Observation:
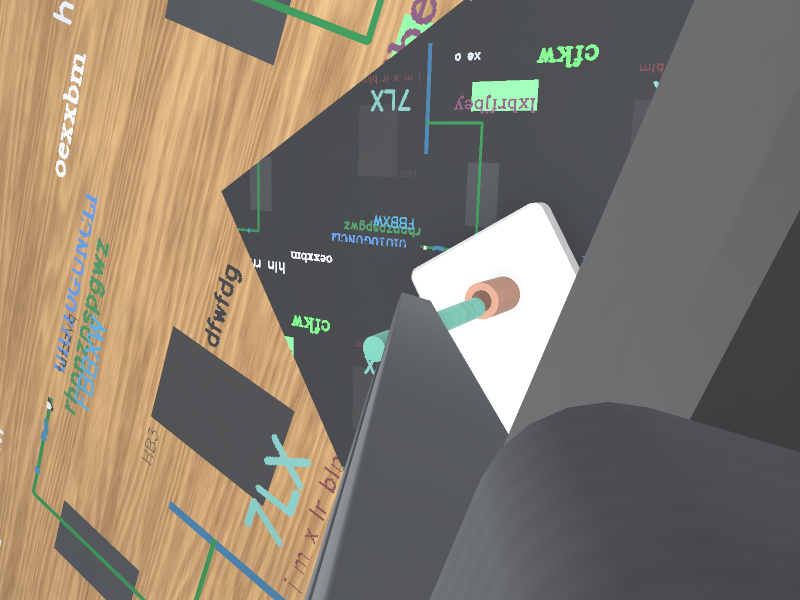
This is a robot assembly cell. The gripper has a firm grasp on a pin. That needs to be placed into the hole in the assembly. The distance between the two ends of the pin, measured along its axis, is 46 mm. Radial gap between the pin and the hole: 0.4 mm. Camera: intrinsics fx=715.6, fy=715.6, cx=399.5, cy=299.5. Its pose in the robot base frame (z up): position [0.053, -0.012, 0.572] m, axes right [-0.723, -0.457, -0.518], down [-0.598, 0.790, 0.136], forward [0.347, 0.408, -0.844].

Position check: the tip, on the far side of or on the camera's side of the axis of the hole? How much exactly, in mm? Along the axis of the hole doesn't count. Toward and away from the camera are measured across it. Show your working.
Tip at (475, 307), hole at (481, 301)
Gap along the axis ≈ 11.6 mm
Pushed straight in, it lands at (495, 300)
Its miss has a component of 13.6 px towards the camera
Scale that way ≈ 3.6 px/mm
Offset = 13.6 / 3.6 = 3.8 mm
Answer: camera's side, 3.8 mm
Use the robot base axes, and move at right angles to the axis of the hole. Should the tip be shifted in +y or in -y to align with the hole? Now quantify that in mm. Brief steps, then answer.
Move down in the image ≈ -1.1 mm, along [-0.81, 0.59, 0.00]
Move away from the camera ≈ 3.8 mm, along [0.59, 0.81, 0.00]
y: -1.1 × 0.59 + 3.8 × 0.81 = 2.4 mm
Answer: +y, 2.4 mm
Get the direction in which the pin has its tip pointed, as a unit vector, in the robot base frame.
[0.04, 0.01, -1.00]
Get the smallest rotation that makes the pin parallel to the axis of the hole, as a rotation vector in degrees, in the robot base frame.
[0, 2, 0]
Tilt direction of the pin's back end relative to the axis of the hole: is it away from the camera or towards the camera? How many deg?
towards, 1 degree
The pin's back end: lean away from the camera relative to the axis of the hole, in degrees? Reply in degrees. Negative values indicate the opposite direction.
-1
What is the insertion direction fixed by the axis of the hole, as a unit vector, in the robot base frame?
[0.00, 0.00, -1.00]
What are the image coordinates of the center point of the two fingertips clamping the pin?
(401, 337)
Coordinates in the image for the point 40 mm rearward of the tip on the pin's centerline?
(391, 342)
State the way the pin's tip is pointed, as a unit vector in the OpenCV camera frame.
[0.49, -0.15, 0.86]
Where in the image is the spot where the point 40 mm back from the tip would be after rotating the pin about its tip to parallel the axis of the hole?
(385, 338)
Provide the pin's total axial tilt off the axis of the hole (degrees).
2 degrees
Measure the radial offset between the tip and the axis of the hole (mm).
3.9 mm
